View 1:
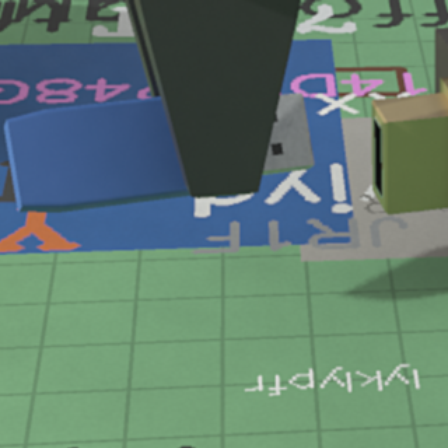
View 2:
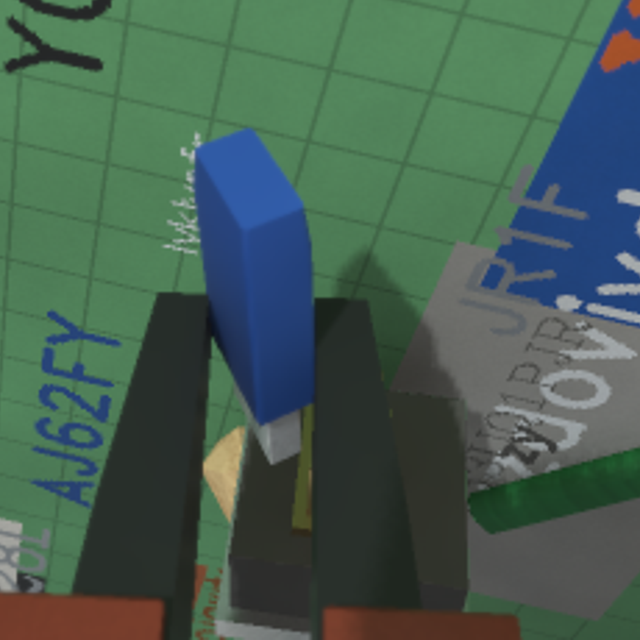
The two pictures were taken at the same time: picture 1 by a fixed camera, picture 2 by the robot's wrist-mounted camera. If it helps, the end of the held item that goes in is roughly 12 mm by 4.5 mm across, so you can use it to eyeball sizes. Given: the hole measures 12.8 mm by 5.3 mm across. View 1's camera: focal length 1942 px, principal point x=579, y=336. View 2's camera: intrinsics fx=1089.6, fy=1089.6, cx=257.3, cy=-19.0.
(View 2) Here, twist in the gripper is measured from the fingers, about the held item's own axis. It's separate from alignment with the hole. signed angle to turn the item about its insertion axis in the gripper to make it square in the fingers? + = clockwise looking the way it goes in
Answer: +28°
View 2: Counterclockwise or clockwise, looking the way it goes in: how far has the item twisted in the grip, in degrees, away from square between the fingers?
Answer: counterclockwise, 28 degrees
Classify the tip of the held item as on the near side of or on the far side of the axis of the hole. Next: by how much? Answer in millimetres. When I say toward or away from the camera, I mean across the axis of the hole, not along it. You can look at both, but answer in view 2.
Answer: near side, 10.6 mm
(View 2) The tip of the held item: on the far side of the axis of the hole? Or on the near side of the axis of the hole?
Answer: near side
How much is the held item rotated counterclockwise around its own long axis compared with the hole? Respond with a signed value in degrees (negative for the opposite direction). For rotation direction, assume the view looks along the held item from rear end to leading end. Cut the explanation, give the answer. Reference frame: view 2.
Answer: 33
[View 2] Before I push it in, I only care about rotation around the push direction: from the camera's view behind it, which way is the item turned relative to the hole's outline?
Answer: Counterclockwise
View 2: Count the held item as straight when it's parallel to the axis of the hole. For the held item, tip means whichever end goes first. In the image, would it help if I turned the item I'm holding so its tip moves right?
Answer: No
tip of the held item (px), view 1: x=306, y=131
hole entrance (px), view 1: x=378, y=157
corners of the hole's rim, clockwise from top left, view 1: x=374, y=117, x=381, y=129, x=382, y=197, x=374, y=184
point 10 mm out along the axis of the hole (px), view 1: x=321, y=163
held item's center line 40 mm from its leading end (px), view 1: x=55, y=161
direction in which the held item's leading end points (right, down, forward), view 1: [0.92, -0.15, 0.35]
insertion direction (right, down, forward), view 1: [0.94, -0.13, 0.31]
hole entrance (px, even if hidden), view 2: x=347, y=417
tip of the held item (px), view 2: x=267, y=421
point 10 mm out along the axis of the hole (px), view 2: x=351, y=377
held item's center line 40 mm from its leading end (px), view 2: x=250, y=217
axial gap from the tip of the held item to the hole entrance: 14.7 mm
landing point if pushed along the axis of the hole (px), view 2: x=266, y=479
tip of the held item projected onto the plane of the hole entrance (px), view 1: x=393, y=122
